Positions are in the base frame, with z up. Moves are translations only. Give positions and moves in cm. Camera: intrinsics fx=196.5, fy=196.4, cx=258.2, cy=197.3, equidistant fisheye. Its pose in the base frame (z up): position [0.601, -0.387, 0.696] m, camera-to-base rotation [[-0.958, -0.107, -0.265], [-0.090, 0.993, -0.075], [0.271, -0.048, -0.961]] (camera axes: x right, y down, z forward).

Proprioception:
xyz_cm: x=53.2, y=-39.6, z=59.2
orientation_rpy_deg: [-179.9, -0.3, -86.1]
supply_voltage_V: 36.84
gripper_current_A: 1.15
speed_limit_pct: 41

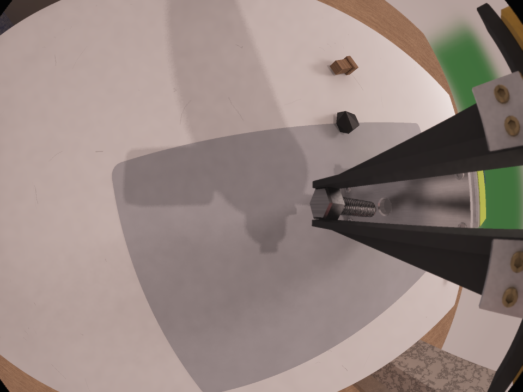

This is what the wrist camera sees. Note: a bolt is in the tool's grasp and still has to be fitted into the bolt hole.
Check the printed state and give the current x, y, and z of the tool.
x=53.2, y=-39.6, z=59.2
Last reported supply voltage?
36.84 V
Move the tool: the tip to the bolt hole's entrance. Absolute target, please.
x=52.0, y=-39.9, z=59.6
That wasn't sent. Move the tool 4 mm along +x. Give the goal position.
x=53.6, y=-39.6, z=59.2
